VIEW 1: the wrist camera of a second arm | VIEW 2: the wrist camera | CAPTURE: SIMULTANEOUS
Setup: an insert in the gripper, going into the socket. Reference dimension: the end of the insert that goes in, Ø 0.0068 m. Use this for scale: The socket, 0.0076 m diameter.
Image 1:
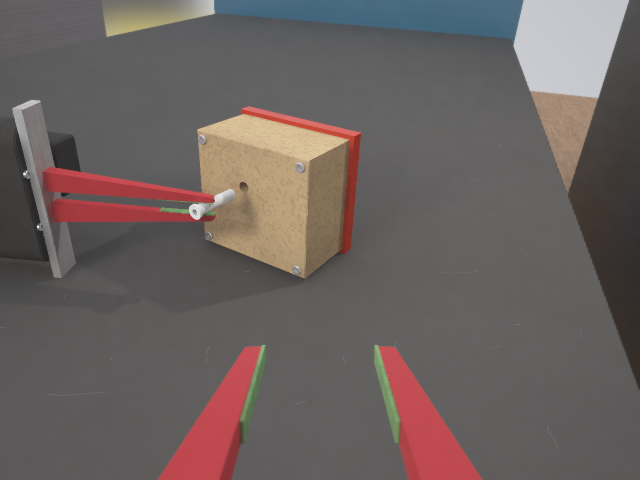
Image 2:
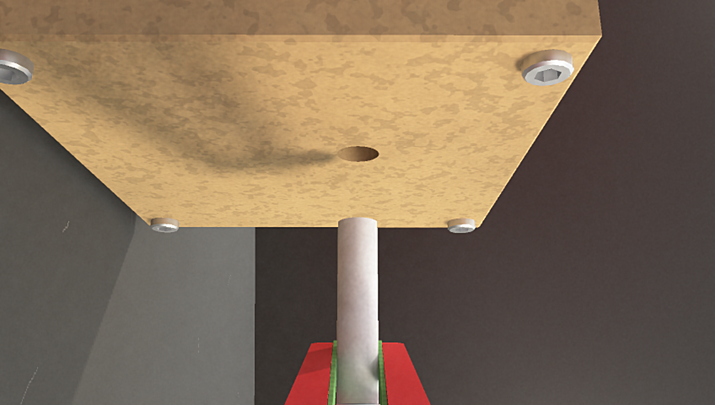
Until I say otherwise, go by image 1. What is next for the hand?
It's lined up and straight, so guide it straight in.
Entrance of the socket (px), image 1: x=243, y=187
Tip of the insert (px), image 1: x=231, y=194
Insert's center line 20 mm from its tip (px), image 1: x=209, y=205
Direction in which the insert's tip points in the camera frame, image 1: [0.53, -0.40, 0.75]
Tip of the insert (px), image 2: x=357, y=222
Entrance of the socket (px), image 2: x=357, y=154
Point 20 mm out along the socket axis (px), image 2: x=357, y=263
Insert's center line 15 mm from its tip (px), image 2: x=357, y=309
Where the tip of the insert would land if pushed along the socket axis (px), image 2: x=357, y=154
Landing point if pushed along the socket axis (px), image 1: x=244, y=187
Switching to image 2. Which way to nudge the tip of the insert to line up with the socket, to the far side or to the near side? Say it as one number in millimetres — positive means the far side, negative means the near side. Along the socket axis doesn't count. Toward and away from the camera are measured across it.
-0.4
